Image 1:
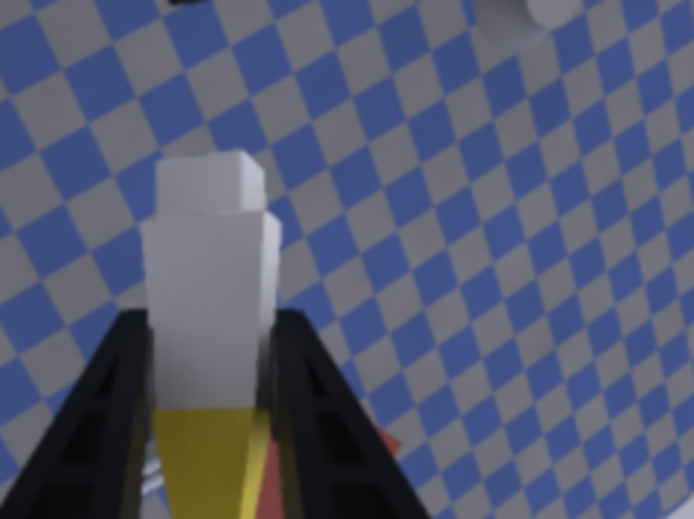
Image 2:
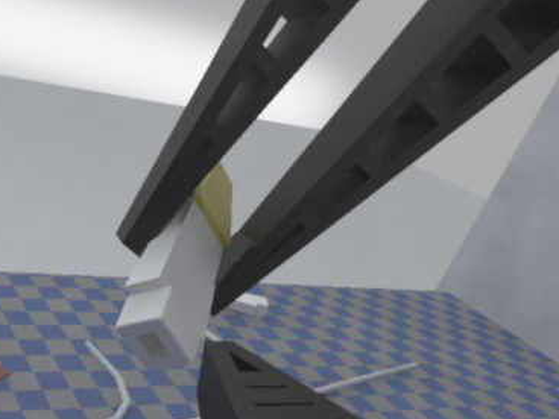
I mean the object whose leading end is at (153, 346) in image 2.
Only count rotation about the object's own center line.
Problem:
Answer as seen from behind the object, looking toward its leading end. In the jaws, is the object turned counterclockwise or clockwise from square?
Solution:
counterclockwise
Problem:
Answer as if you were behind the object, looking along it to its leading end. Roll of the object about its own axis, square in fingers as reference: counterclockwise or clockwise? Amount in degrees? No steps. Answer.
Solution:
20 degrees counterclockwise
